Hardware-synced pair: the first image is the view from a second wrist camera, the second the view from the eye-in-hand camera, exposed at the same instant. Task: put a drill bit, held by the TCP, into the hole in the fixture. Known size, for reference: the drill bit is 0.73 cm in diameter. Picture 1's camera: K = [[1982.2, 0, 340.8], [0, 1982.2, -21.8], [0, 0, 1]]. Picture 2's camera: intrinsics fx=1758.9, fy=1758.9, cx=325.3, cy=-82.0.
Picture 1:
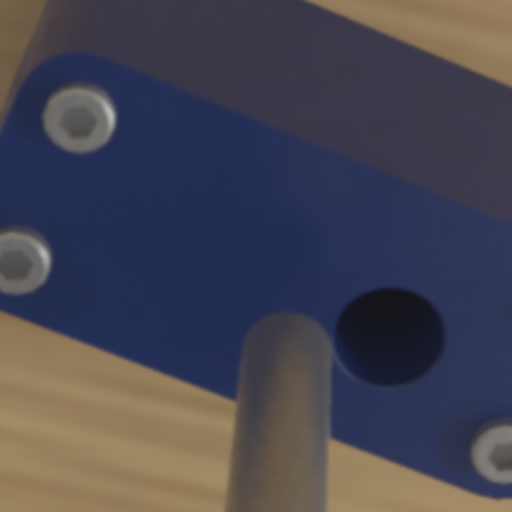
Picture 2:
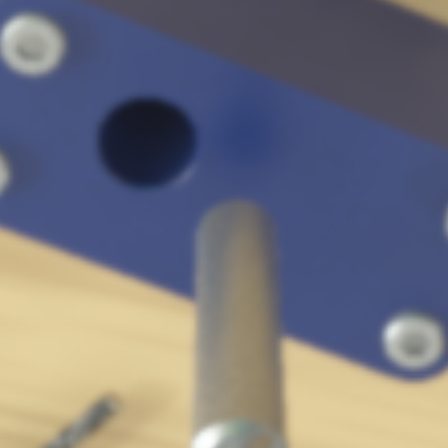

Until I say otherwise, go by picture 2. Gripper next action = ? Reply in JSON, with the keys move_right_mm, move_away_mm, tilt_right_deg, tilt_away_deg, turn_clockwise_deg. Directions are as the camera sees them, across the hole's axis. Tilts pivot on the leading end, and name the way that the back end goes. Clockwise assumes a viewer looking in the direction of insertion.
{"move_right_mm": -9.2, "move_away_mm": -3.4, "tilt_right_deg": -2, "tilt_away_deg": 0, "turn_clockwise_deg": 0}
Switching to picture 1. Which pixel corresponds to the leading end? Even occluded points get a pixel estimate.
(287, 347)
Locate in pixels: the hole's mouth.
(388, 339)
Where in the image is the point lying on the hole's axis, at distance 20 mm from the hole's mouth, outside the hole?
(400, 465)
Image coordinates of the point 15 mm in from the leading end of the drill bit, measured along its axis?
(280, 447)
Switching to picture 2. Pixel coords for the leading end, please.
(237, 232)
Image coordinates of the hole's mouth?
(148, 144)
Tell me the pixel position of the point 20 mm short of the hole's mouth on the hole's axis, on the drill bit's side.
(130, 247)
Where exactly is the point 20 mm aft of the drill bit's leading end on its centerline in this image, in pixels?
(238, 352)
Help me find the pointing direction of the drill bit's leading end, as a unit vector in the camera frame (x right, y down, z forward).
[-0.05, -0.32, 0.95]
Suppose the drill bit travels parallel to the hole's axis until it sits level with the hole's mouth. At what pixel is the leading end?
(240, 185)
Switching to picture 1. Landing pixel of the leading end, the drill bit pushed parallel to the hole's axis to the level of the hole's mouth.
(287, 294)
